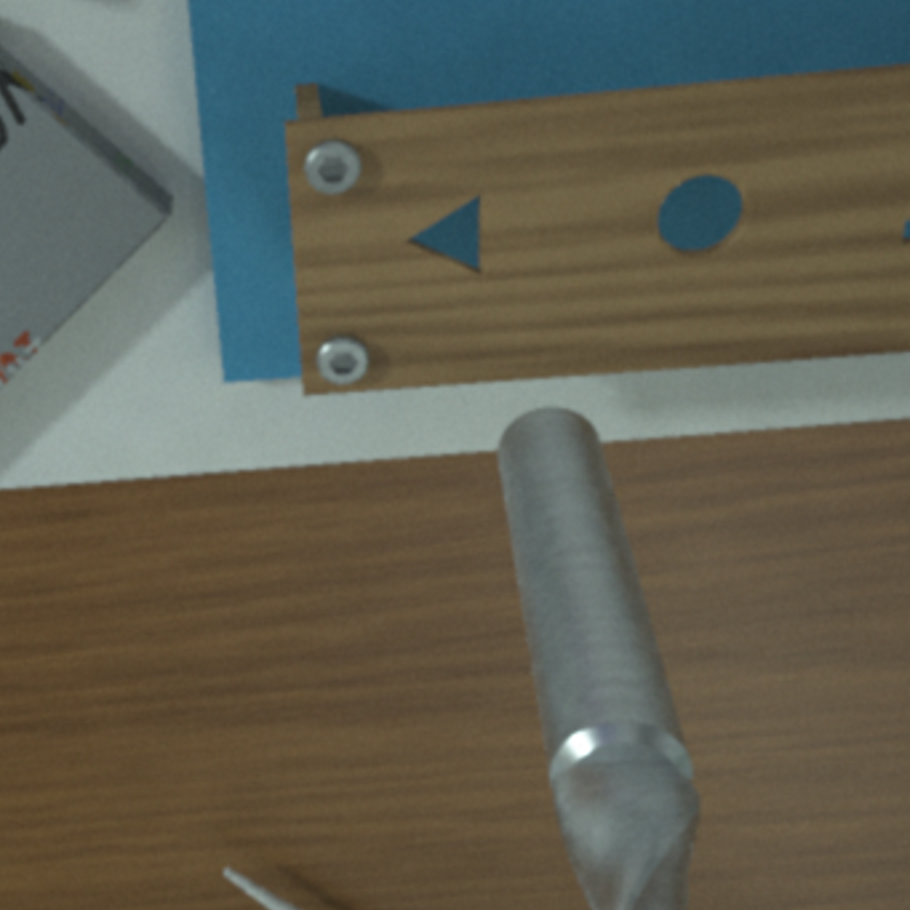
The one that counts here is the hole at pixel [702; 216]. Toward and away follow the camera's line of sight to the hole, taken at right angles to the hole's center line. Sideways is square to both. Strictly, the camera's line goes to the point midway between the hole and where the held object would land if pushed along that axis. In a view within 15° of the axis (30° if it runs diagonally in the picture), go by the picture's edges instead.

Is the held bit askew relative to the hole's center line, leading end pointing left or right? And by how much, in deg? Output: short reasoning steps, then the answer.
Leading end at (547, 446)
50 mm back along its center line: (620, 776)
If it were straight, that would be at (667, 777)
The difference has a component of 39.8 px left
At about 13.57 px/mm, that's 39.8 / 13.57 = 2.9 mm
Its tail end leans asin(2.9 / 50) = 3° that way, so its leading end points right
Final answer: 3° right
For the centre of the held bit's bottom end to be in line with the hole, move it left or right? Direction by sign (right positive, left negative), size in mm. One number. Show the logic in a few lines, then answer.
Leading end at (547, 446), hole at (702, 216)
Gap along the axis ≈ 43.5 mm
Pushed straight in, it lands at (487, 277)
Its miss has a component of 218.5 px left
Scale that way ≈ 8.36 px/mm
Offset = 218.5 / 8.36 = 26.1 mm
Final answer: 26.1
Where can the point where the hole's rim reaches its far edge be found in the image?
(719, 250)
